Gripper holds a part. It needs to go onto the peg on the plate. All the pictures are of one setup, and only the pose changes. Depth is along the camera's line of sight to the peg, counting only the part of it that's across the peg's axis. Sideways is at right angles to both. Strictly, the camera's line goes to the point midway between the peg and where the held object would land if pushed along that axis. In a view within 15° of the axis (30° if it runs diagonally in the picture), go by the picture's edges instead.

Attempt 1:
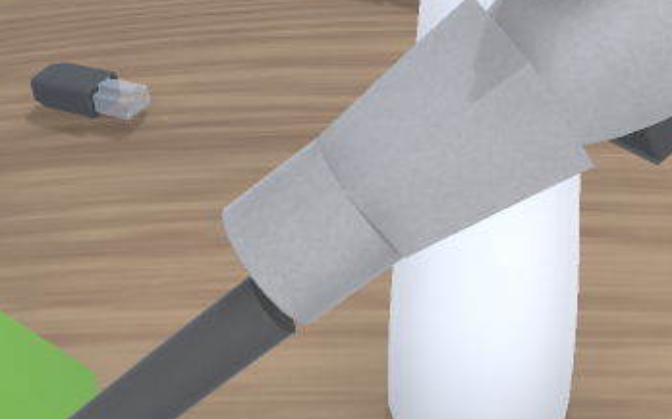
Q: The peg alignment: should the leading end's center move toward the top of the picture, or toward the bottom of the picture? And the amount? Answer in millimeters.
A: 4.6 mm down

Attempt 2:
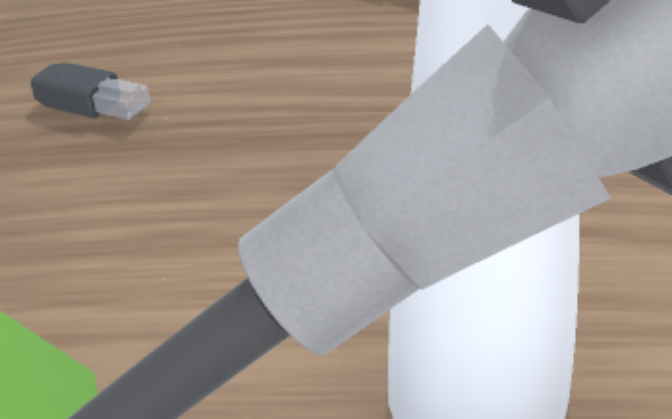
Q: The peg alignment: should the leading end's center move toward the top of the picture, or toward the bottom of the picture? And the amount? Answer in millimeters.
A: 0.0 mm

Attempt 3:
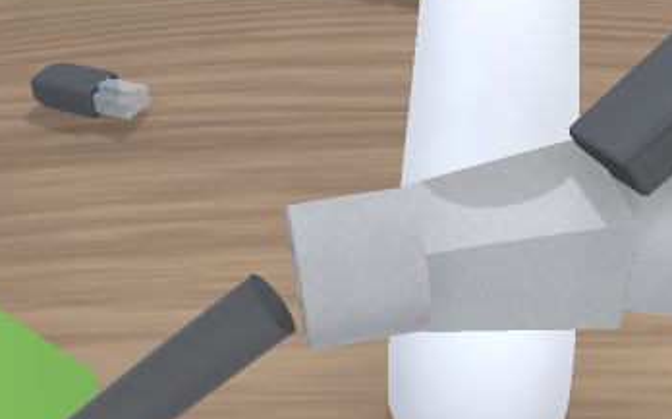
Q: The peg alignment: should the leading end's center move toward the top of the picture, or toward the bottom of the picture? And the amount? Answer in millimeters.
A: 0.8 mm down

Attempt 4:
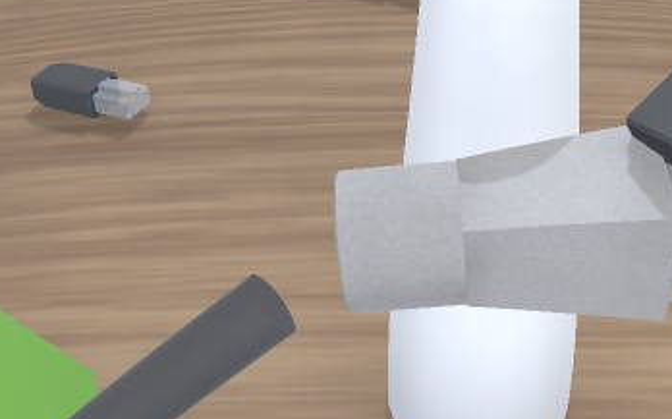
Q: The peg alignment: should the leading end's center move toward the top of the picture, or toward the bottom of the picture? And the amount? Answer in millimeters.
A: 1.1 mm down

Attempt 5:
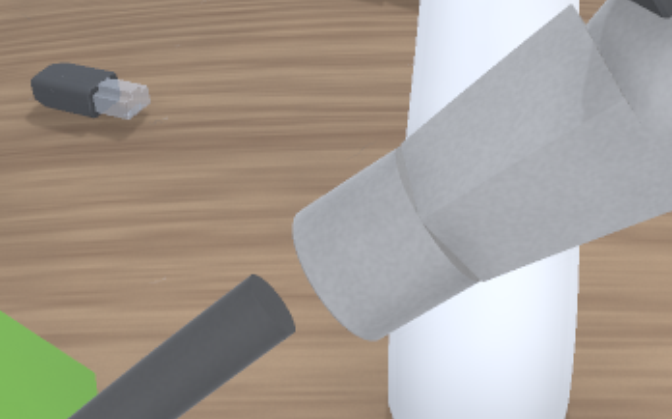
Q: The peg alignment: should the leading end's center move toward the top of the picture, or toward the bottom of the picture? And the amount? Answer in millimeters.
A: 2.2 mm up

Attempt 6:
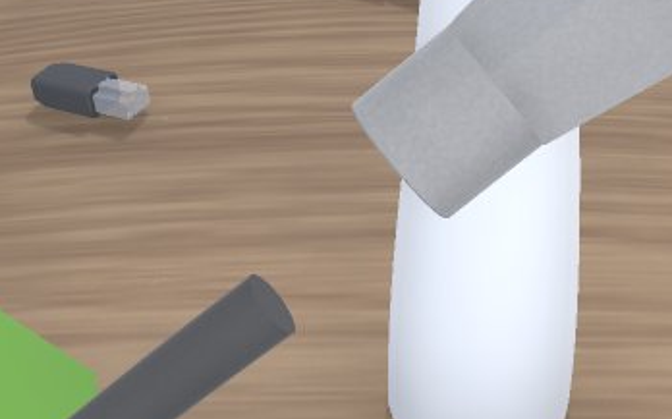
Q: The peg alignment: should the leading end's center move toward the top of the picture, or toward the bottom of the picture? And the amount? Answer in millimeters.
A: 5.5 mm down

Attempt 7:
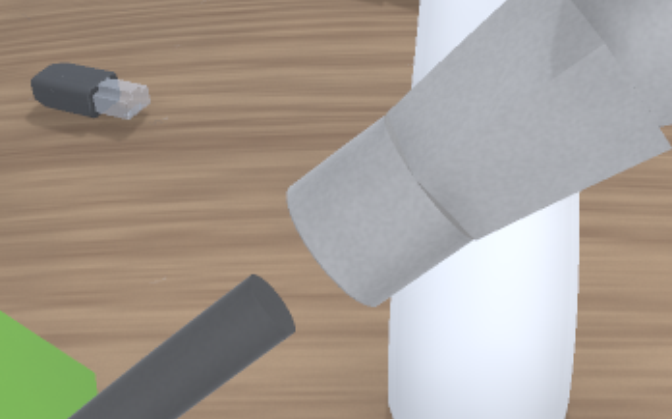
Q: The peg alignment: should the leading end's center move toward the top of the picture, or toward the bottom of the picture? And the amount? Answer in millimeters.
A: 1.4 mm down

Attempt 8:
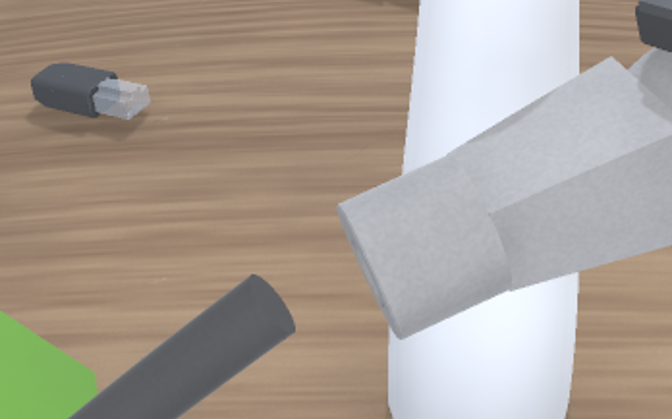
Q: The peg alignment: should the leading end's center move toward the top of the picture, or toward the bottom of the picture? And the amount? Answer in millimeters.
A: 4.1 mm up
